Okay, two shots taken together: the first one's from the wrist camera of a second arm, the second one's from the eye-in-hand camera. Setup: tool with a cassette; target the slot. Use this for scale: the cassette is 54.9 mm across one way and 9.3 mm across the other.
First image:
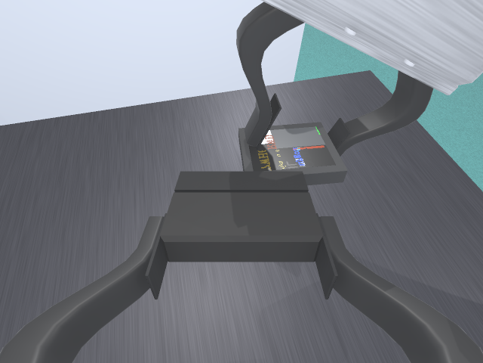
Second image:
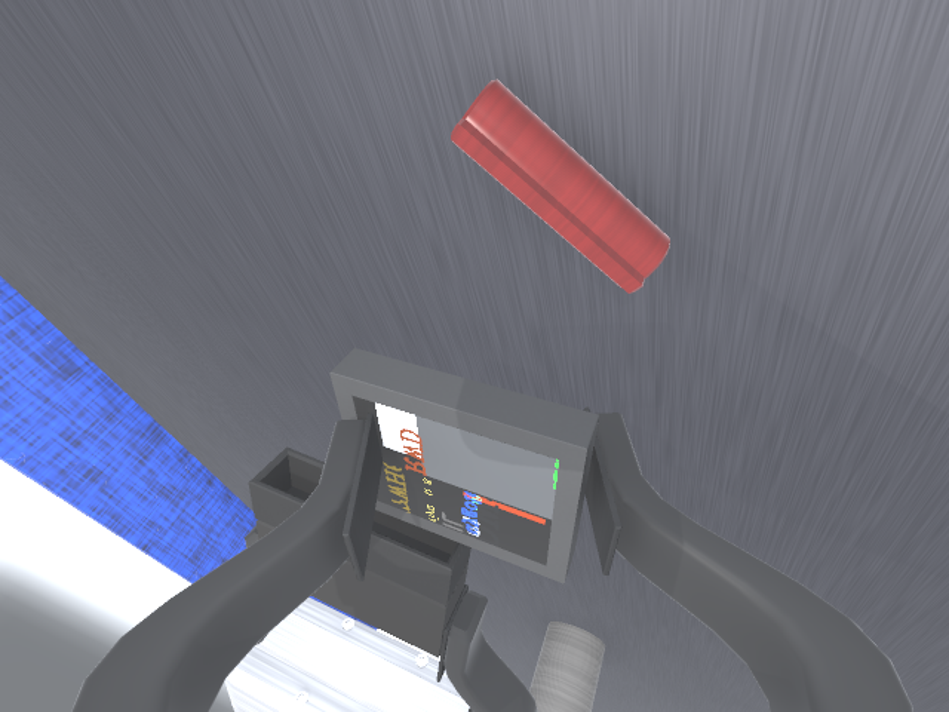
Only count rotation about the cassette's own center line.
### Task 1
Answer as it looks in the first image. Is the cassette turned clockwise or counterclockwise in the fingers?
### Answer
counterclockwise
